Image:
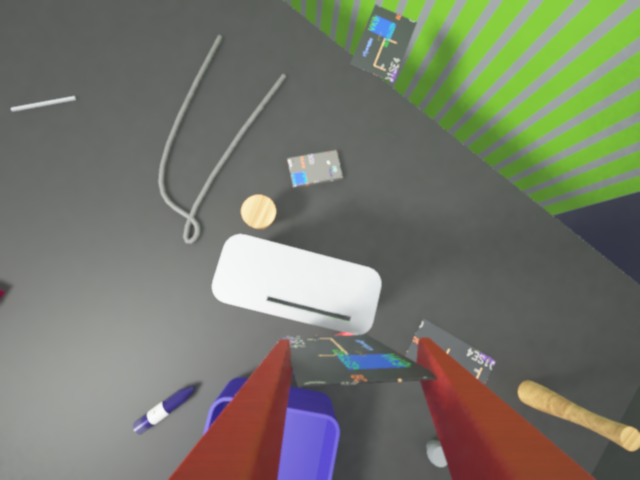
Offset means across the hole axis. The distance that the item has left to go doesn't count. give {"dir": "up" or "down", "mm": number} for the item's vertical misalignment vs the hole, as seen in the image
{"dir": "down", "mm": 16.6}
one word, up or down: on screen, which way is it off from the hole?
down
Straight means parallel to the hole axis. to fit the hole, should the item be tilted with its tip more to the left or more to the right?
right
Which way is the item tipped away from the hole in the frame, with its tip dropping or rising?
rising
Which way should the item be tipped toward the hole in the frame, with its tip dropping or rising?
dropping
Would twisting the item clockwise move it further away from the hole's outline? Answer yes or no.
No
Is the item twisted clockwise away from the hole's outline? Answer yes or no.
No
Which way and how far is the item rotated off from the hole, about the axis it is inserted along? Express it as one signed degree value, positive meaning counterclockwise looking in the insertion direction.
+14°
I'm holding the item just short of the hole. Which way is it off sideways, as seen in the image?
Right.
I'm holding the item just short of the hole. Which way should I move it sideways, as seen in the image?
Left.
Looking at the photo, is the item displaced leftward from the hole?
No
